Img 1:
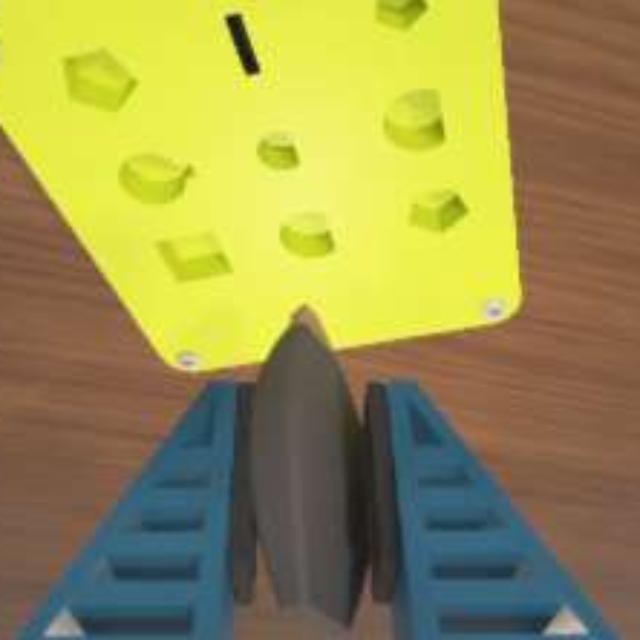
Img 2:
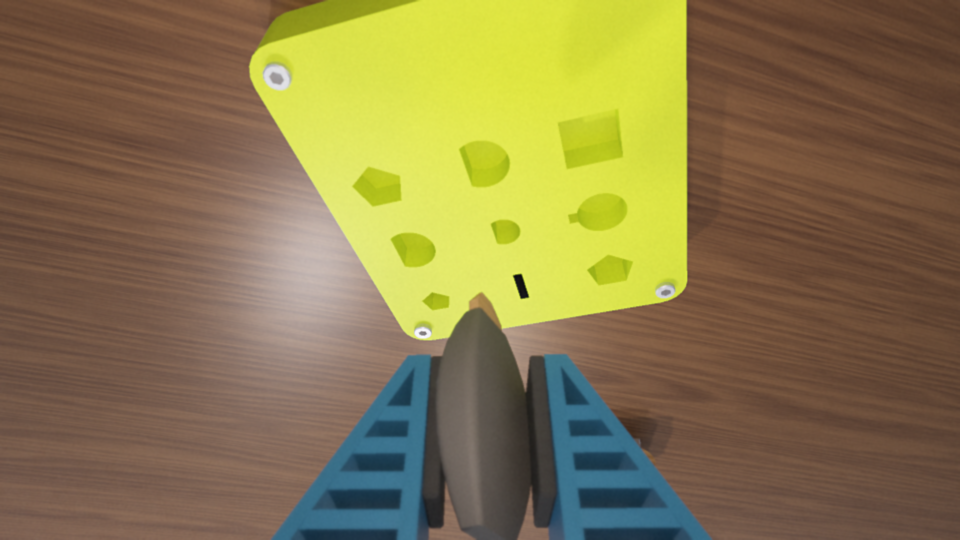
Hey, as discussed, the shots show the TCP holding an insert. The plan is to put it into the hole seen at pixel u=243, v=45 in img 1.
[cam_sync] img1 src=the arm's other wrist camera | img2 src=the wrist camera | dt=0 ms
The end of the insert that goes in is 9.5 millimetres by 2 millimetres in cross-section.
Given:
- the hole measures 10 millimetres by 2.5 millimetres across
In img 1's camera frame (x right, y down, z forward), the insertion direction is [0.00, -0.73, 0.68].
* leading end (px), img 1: (310,310)
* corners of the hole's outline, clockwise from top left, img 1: (223,16), (240,11), (262,73), (245,77)
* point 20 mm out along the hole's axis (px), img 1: (235,129)
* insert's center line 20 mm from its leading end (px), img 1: (312,431)
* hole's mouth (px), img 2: (521,286)
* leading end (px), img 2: (485,297)
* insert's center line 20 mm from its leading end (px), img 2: (486,391)
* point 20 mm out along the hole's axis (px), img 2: (525,351)
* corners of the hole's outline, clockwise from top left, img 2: (512,274), (521,272), (529,297), (520,299)
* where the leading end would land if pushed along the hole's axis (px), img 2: (484,204)
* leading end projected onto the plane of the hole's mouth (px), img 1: (309,190)
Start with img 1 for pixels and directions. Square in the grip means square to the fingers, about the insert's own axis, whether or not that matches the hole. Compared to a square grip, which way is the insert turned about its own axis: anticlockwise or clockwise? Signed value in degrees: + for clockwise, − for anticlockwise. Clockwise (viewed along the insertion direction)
-29
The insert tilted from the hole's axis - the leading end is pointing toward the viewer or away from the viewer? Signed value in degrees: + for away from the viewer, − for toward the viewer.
0
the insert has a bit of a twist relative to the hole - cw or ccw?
ccw
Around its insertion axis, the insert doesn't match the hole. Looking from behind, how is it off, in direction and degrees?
Counter-clockwise by 14°
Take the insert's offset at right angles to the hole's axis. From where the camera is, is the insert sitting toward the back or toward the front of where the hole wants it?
back
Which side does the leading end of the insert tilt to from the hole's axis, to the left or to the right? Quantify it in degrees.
0°
